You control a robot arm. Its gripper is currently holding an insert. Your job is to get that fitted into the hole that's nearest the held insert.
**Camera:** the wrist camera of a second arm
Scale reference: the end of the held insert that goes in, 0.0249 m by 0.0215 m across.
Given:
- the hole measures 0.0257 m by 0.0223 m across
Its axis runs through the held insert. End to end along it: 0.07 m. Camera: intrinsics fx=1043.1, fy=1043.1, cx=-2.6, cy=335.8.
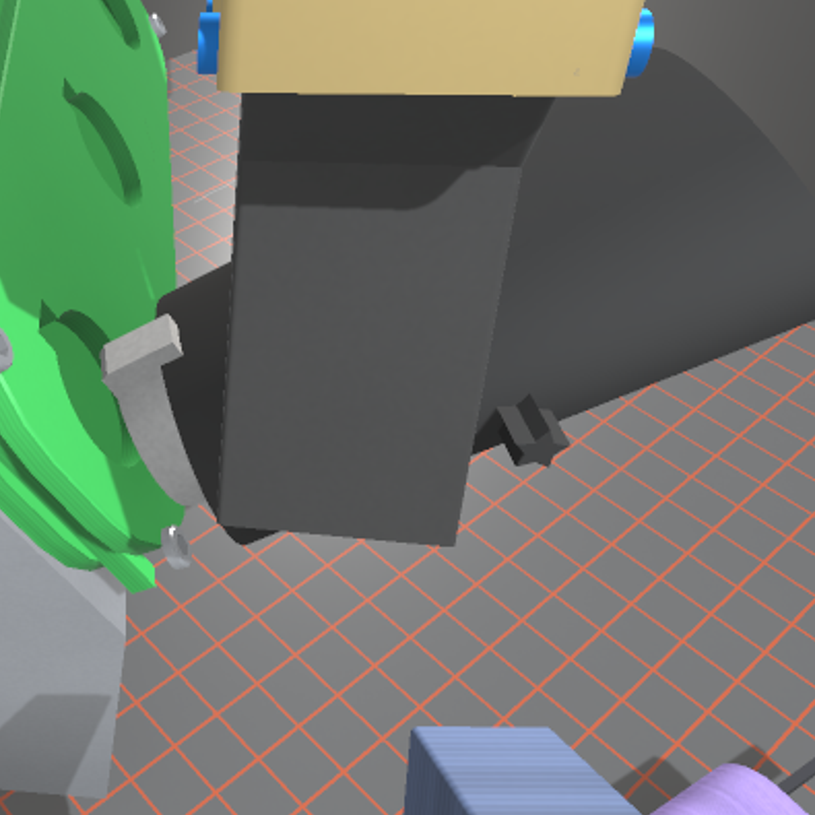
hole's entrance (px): (101, 387)
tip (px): (155, 431)
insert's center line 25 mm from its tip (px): (335, 349)
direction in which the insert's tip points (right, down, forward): [-0.82, 0.43, 0.37]
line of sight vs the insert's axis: 73°
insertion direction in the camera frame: [-0.81, 0.38, 0.45]
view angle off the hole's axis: 67°
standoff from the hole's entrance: 4 mm
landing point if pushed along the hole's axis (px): (126, 443)
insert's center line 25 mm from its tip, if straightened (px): (338, 360)

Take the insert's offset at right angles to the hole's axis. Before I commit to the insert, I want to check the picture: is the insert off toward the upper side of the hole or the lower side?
It's off toward the lower side in the picture.

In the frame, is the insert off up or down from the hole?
down

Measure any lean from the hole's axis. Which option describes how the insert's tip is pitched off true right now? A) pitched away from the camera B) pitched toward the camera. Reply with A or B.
B

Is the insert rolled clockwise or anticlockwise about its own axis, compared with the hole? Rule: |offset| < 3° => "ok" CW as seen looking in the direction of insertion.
ok

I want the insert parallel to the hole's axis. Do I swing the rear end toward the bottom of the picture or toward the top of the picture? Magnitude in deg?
3° down
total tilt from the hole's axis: 5°
